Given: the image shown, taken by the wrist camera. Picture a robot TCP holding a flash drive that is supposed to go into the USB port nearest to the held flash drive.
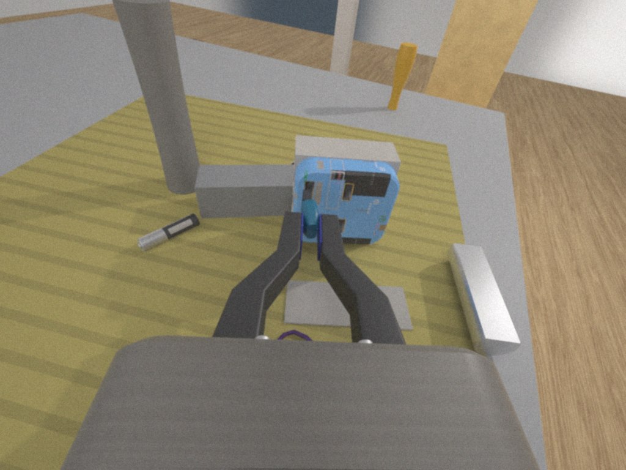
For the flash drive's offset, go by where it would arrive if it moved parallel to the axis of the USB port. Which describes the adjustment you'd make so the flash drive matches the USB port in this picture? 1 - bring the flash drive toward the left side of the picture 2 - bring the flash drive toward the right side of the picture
2
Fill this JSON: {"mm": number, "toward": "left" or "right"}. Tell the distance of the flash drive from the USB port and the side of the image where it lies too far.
{"mm": 2.1, "toward": "left"}
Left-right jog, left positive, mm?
-2.1 mm
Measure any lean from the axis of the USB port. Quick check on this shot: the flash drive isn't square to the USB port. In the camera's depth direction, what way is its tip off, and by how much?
Toward the camera, 3°
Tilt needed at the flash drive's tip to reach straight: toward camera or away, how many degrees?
Away, 3°
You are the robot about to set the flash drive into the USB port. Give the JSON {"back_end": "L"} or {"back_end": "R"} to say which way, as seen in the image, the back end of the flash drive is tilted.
{"back_end": "R"}
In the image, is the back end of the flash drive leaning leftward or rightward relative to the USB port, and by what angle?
Rightward, 6°
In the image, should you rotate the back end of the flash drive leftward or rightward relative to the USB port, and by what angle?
Leftward, 6°
